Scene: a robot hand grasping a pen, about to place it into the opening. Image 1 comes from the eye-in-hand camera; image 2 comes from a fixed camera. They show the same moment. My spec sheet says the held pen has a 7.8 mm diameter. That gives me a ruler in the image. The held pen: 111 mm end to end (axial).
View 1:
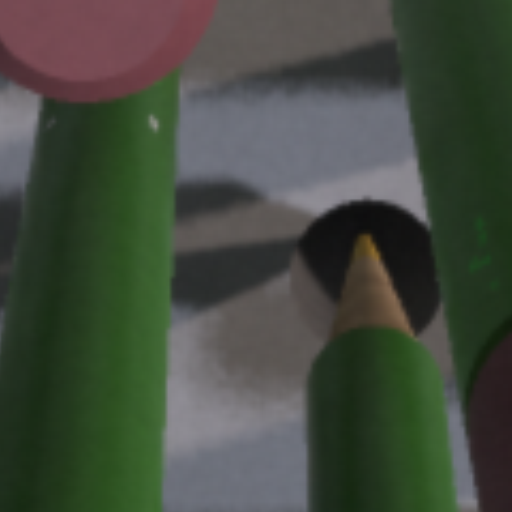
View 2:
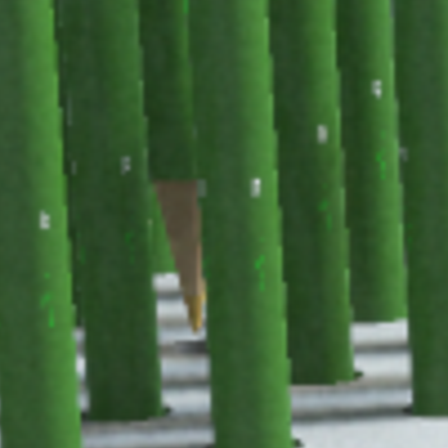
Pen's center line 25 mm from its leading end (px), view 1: (379, 466)
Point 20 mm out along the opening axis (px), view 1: (387, 447)
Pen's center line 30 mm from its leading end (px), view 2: (172, 67)
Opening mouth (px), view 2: (195, 347)
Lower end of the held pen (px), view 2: (196, 333)

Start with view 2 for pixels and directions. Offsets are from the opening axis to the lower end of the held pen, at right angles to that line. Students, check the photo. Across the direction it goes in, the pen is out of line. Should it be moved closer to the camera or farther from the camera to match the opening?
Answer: Closer

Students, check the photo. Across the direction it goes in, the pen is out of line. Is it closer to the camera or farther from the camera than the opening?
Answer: Farther

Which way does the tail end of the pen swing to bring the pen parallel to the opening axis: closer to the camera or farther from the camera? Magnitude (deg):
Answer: Farther, 1.1 degrees

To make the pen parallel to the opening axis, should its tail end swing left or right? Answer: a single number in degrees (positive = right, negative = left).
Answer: 1.4

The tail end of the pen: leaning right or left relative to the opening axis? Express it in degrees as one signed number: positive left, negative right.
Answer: 1.4
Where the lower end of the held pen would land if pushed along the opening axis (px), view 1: (363, 232)
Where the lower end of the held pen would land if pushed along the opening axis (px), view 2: (197, 342)
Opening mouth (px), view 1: (367, 277)
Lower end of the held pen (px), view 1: (364, 240)
